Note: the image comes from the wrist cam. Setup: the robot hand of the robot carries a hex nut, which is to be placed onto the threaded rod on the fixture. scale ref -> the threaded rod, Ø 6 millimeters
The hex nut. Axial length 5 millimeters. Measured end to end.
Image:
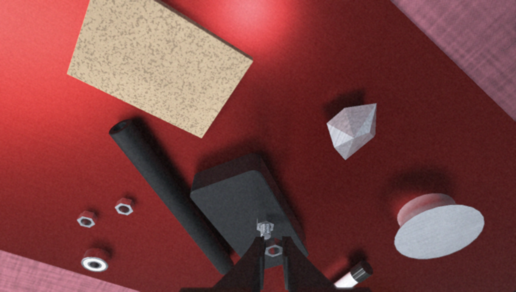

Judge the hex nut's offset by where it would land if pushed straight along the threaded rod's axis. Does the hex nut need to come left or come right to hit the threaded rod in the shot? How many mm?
Left, 3.7 mm
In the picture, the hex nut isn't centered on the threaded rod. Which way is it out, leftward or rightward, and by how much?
Rightward, 3.7 mm
